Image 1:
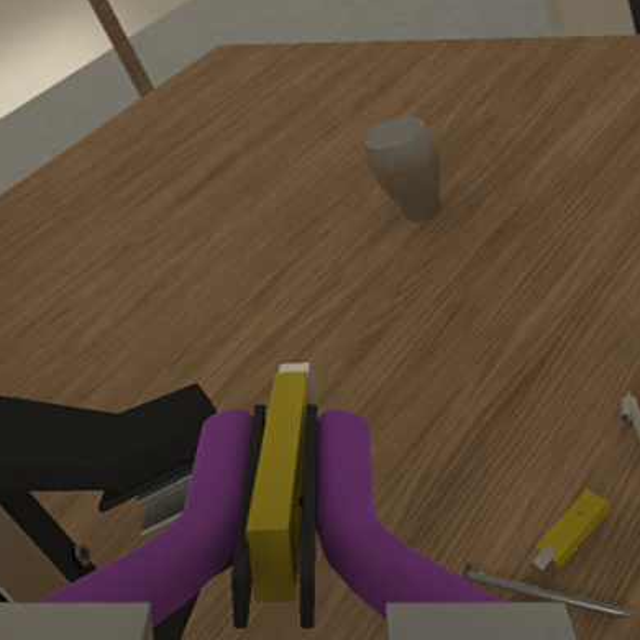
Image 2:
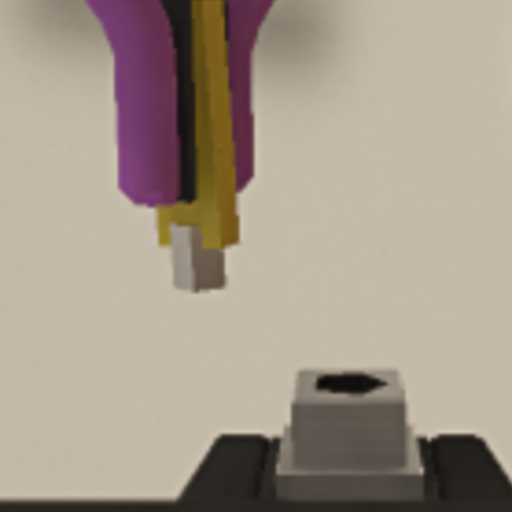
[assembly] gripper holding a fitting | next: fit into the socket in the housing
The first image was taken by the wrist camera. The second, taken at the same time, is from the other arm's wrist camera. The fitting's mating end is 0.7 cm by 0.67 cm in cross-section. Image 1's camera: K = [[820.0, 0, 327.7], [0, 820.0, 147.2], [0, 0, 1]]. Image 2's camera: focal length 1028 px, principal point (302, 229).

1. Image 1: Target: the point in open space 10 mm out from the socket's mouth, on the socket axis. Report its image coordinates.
(172, 593)
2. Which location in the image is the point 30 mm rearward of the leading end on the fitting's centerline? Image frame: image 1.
(276, 525)
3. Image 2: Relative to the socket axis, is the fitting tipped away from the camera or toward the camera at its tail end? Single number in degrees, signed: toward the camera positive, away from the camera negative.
1
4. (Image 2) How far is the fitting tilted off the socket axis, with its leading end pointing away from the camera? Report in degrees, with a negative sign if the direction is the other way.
1
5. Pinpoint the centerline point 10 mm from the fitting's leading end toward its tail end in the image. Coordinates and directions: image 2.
(196, 210)
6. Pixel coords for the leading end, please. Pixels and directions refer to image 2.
(202, 286)
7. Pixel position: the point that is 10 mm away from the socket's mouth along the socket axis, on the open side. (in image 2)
(348, 281)
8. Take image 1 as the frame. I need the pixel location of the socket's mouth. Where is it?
(183, 543)
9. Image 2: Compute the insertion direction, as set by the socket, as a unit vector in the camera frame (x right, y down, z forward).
[0.01, 0.99, 0.15]
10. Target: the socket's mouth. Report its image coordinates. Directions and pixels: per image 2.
(348, 383)
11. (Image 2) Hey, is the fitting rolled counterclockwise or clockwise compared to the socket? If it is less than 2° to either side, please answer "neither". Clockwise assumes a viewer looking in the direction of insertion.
clockwise
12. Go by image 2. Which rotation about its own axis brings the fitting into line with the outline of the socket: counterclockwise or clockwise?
counterclockwise
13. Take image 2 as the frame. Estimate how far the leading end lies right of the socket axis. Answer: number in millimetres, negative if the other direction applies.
-16.0
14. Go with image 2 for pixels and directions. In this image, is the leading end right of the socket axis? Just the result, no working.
no
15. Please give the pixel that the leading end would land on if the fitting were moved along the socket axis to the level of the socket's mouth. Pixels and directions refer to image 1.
(297, 370)
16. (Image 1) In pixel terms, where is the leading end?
(296, 380)
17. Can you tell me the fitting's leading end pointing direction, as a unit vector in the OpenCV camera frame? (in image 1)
[0.04, -0.29, 0.96]
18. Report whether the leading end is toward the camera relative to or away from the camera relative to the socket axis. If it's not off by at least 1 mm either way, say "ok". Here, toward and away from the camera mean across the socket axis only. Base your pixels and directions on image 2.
away
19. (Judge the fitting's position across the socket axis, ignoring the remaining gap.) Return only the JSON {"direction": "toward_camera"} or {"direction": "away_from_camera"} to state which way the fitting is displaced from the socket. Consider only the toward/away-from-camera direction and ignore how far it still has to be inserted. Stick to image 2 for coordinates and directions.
{"direction": "away_from_camera"}
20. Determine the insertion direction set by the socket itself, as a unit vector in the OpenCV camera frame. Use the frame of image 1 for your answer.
[0.00, -0.32, 0.95]
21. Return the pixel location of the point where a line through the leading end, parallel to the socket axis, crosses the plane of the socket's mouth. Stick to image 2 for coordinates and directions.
(203, 304)
